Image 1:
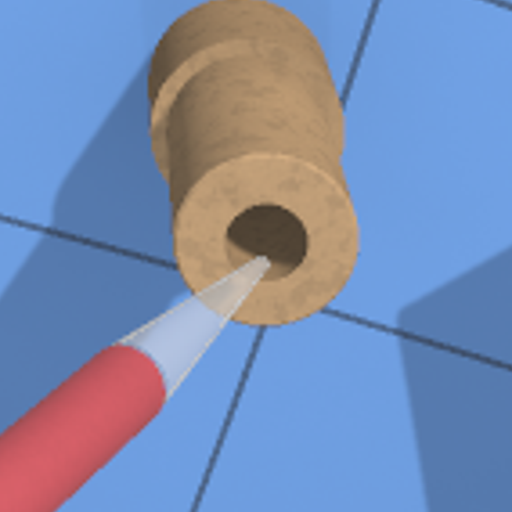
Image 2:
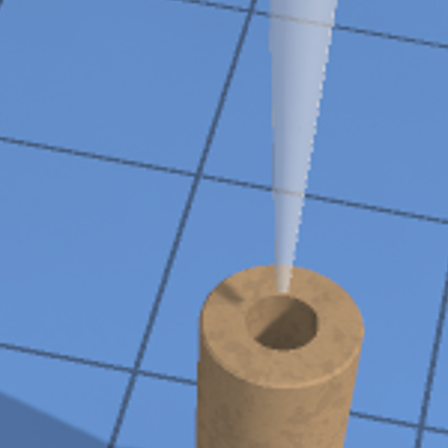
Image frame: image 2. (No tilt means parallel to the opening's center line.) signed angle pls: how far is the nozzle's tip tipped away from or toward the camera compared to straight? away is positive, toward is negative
-25.1°

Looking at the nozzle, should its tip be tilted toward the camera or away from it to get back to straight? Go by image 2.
away
